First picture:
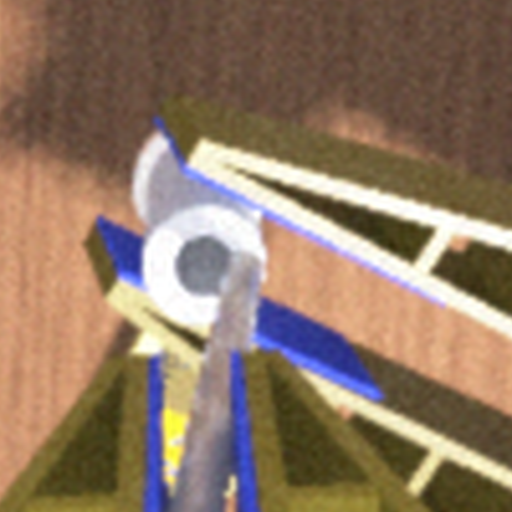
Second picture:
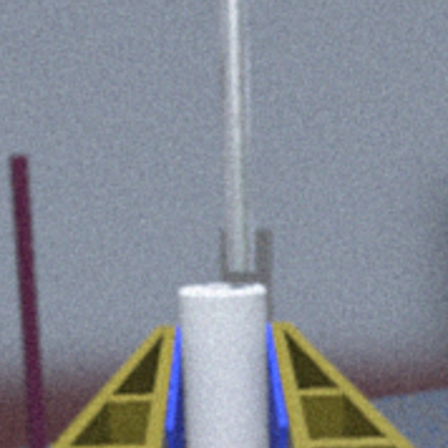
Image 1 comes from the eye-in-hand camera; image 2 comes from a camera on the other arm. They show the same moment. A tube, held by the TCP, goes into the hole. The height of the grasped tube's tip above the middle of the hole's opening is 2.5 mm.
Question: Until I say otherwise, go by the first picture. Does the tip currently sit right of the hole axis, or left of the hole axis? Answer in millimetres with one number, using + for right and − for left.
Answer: 4.1

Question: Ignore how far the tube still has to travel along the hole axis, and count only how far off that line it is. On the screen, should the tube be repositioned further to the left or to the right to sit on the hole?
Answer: It should be repositioned further to the left.

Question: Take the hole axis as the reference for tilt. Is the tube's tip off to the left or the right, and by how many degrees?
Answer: The right, 4.6°

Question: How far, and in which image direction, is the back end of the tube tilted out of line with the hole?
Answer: 4.6° to the left

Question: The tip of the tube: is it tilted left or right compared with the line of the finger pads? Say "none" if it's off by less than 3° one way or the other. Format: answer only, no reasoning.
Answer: Right

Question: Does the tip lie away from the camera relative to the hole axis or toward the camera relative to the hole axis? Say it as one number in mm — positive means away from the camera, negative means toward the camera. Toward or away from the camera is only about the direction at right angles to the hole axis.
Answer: -0.3

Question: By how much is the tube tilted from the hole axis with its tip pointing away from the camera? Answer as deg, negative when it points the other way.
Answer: 3.4

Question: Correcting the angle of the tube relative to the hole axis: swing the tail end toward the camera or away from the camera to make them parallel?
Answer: Away
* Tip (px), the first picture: (243, 267)
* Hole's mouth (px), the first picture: (203, 267)
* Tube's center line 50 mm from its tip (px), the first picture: (212, 429)
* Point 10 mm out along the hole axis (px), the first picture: (205, 297)
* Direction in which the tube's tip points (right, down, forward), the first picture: [0.09, -0.37, 0.92]
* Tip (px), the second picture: (240, 272)
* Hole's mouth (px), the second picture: (222, 288)
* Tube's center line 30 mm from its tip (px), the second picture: (234, 52)
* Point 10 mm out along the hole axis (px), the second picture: (220, 218)
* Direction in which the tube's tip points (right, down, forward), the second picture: [0.03, 0.99, 0.10]
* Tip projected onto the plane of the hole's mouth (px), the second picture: (241, 289)
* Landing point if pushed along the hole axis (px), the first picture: (242, 260)

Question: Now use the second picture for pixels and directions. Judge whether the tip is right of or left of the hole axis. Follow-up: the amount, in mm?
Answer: Right, 2.7 mm

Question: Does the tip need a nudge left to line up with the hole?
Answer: Yes
